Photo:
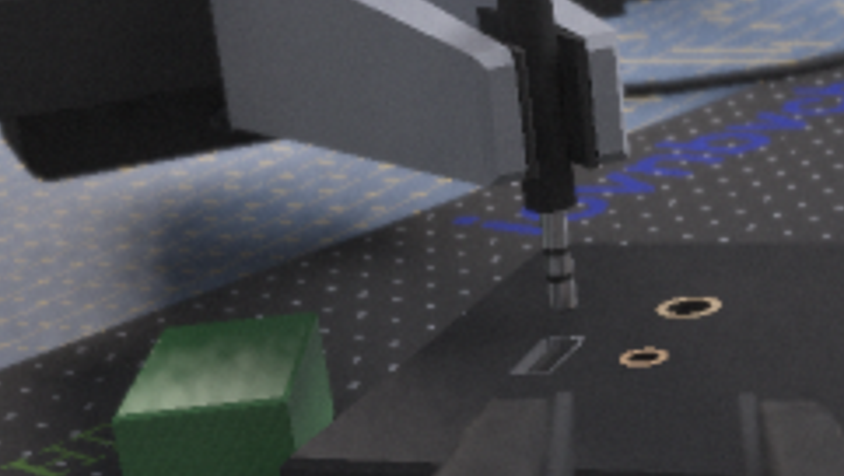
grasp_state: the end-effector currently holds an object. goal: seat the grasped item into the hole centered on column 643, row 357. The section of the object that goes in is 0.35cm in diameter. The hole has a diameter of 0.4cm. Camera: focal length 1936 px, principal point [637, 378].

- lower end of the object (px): [564, 309]
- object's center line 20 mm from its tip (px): [545, 159]
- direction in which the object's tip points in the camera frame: [0.11, 0.93, 0.34]
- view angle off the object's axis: 72 degrees
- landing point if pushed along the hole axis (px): [565, 320]
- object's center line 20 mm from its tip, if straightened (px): [546, 159]
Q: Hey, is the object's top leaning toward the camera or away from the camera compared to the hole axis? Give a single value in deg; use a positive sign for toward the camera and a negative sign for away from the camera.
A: 0
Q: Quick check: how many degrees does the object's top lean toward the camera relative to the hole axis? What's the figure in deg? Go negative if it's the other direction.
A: 0
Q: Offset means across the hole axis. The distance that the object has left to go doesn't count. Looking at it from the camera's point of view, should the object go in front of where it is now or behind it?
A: front
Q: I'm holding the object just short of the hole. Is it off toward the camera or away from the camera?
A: It's off away from the camera.
